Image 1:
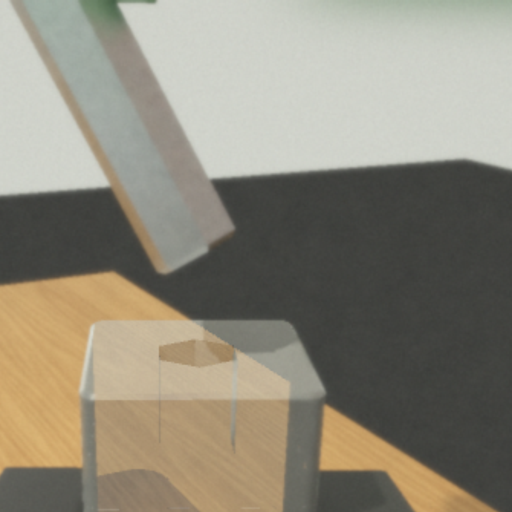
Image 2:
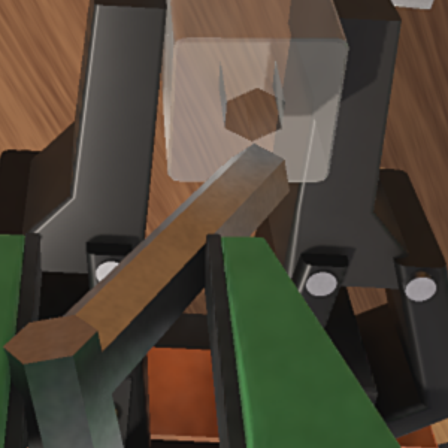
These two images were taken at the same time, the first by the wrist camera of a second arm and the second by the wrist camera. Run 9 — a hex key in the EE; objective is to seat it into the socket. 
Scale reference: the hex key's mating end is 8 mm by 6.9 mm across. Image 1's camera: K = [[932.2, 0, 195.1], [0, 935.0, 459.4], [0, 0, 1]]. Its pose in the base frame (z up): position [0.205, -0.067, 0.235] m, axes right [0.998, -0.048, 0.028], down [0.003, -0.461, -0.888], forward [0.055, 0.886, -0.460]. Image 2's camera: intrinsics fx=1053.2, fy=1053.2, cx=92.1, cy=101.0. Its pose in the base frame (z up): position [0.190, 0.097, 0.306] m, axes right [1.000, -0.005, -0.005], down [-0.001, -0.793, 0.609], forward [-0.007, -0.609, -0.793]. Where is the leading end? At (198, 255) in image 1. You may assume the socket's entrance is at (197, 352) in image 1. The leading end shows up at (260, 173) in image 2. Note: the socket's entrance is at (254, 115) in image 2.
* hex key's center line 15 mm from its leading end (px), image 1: (113, 96)
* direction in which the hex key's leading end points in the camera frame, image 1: [0.48, 0.85, 0.21]
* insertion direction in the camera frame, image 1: [-0.01, 0.91, 0.42]
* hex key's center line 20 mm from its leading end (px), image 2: (188, 247)
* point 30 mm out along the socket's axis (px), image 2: (286, 288)
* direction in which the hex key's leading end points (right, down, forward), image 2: [0.50, -0.33, 0.80]
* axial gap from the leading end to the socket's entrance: 9.5 mm
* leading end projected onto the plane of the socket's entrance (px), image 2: (252, 125)
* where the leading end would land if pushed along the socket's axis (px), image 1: (196, 358)
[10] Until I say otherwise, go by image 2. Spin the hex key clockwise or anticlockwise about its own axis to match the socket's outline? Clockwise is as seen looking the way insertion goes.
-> clockwise
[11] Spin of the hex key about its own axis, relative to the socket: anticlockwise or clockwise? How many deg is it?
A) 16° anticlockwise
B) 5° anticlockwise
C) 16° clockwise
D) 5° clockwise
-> A
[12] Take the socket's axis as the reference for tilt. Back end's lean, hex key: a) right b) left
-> b
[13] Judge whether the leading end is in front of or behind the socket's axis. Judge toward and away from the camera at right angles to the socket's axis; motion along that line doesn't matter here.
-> behind
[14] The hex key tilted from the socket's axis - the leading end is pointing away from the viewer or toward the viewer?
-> away
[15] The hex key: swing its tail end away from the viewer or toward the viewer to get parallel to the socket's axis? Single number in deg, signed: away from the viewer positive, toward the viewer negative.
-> +19
